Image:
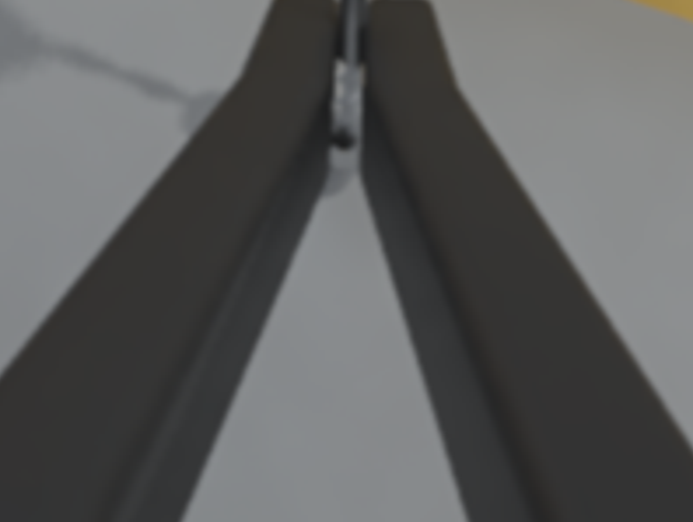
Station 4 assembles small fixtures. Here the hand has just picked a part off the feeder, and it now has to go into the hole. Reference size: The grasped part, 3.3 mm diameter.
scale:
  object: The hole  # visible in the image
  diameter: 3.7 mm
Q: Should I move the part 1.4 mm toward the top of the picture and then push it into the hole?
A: Not yet. That move goes the wrong way. Swing the part's upper end 12° right, pivoting on its bottom. Move the part 1.4 mm toward the bottom of the picture. Then slide it straight in.
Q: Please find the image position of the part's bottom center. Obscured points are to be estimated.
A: (346, 126)
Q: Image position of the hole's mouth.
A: (344, 138)
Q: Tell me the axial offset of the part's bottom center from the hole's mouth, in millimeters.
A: 1.3
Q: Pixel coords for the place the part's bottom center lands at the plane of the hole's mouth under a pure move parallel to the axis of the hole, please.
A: (344, 129)
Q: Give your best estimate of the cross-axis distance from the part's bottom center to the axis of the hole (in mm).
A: 1.4
